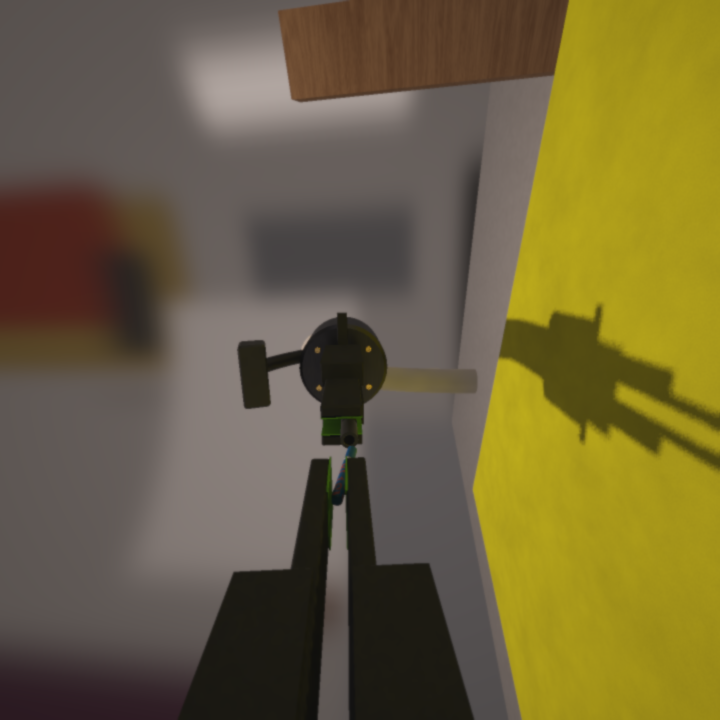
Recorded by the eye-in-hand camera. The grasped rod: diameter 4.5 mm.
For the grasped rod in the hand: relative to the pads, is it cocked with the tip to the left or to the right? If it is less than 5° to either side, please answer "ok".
Right

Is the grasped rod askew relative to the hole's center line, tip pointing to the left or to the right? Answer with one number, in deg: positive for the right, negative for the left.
9.8

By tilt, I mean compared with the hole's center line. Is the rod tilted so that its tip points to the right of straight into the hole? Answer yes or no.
yes
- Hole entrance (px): (349, 440)
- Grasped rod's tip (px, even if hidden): (352, 449)
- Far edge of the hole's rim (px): (349, 445)
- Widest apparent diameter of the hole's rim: 11 px
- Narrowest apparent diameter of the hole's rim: 10 px
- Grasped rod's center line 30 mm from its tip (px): (339, 489)
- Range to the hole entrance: 16.1 cm
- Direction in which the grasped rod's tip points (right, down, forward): [0.13, -0.22, 0.97]
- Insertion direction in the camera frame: [-0.04, -0.21, 0.98]
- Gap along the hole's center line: 8 mm
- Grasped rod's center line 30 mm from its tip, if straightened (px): (353, 489)
